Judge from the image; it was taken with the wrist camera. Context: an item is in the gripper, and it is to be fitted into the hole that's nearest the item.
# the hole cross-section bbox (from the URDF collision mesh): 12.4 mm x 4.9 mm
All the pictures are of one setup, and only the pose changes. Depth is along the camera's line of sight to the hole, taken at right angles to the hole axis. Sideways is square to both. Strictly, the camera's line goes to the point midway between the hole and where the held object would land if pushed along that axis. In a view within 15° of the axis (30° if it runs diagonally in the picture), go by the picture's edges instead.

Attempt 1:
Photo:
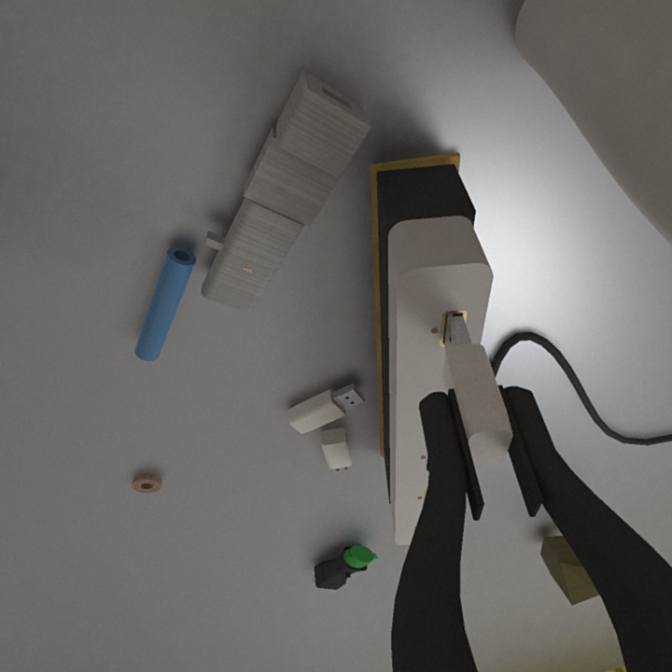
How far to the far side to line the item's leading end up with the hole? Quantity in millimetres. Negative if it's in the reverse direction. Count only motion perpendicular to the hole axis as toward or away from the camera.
0
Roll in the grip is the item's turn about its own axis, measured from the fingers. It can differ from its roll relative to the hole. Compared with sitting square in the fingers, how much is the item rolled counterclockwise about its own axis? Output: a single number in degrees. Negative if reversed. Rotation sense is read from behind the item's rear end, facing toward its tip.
0
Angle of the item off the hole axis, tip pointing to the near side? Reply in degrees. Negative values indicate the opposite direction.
0
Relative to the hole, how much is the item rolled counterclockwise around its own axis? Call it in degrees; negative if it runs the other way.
0
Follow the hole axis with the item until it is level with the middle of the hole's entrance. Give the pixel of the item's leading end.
(452, 328)
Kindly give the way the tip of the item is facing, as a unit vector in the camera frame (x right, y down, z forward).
[-0.03, -0.71, 0.71]

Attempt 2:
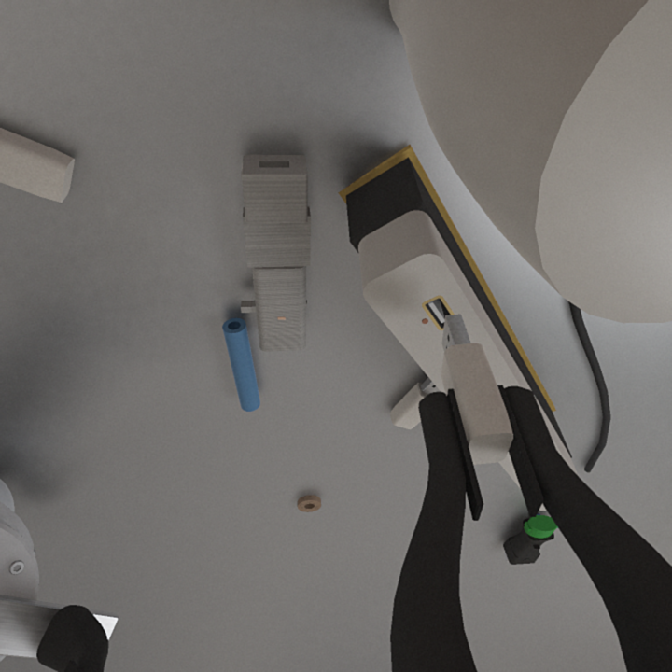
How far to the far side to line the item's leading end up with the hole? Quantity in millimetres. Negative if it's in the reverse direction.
2
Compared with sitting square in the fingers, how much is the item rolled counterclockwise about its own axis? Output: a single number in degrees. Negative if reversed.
0
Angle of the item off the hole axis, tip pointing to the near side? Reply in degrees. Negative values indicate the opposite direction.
3
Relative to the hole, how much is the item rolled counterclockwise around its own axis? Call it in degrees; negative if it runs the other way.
-28
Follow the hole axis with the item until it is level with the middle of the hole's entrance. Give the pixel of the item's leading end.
(444, 306)
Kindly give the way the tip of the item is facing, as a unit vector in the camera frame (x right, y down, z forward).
[-0.06, -0.73, 0.68]
